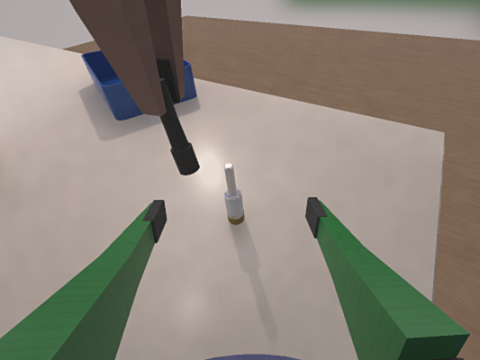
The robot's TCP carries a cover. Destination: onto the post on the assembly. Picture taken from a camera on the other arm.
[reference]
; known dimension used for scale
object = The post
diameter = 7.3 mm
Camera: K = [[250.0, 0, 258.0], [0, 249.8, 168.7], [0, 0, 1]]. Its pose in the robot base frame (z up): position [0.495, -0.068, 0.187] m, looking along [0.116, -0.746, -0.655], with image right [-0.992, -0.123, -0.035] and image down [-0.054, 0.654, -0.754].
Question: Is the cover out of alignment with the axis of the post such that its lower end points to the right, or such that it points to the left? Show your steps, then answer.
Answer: Lower end at (190, 169)
30 mm back along its center line: (172, 125)
If it were straight, that would be at (178, 128)
The difference has a component of 5.9 px to the left
At about 1.88 px/mm, that's 5.9 / 1.88 = 3.1 mm
Its back end leans asin(3.1 / 30) = 6° that way, so its lower end points to the right
So: right

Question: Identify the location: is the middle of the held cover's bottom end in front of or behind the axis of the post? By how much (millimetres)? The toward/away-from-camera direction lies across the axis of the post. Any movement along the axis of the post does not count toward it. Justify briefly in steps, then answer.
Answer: Lower end at (190, 169), post at (228, 165)
Gap along the axis ≈ 21.6 mm
Pushed straight on, it lands at (196, 193)
Its miss has a component of 20.9 px toward the viewer
Scale that way ≈ 0.92 px/mm
Offset = 20.9 / 0.92 = 22.7 mm
So: in front, 22.7 mm

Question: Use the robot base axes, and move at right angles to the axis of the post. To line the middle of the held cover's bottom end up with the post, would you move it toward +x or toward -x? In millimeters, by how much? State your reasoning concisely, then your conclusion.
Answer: Move to the right ≈ 26.0 mm, along [-0.92, -0.39, 0.00]
Move away from the viewer ≈ 22.7 mm, along [0.39, -0.92, 0.00]
x: 26.0 × -0.92 + 22.7 × 0.39 = -15.1 mm
So: -x, 15.1 mm

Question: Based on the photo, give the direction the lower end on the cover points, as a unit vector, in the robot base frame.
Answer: [-0.16, 0.12, -0.98]

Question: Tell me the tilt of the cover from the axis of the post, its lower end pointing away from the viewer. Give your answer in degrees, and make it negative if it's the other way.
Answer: -10

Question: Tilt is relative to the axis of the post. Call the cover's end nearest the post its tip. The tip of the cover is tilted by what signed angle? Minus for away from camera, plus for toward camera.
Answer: +10°

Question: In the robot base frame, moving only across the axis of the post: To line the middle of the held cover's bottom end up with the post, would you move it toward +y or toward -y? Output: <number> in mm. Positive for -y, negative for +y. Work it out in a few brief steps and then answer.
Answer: Move to the right ≈ 26.0 mm, along [-0.92, -0.39, 0.00]
Move away from the viewer ≈ 22.7 mm, along [0.39, -0.92, 0.00]
y: 26.0 × -0.39 + 22.7 × -0.92 = -31.0 mm
So: 31.0

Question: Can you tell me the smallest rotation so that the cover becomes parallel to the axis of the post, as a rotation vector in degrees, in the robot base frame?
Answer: [-7, -9, 0]
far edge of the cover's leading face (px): (189, 164)
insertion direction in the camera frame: [0.04, 0.75, 0.66]
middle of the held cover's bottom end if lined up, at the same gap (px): (225, 142)
